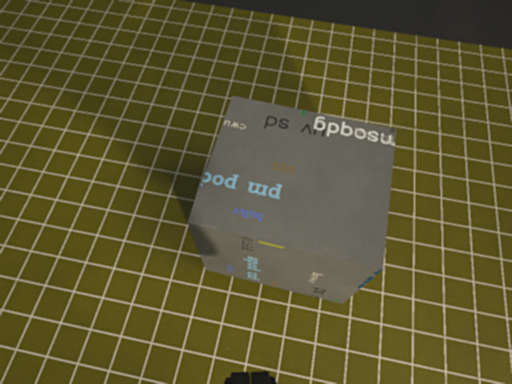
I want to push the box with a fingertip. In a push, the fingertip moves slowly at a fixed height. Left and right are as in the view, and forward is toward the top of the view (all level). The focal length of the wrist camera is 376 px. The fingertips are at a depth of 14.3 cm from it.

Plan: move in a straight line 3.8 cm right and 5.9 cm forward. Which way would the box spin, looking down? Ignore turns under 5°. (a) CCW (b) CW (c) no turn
a

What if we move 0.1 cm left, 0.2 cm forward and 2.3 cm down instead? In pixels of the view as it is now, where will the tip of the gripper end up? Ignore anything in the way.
[248, 378]

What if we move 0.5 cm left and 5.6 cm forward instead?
[240, 241]

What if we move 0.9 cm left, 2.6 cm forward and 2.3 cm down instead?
[230, 320]

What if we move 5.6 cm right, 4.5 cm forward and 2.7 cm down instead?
[362, 282]

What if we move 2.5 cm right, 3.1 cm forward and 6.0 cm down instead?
[294, 321]

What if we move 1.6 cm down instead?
[250, 383]
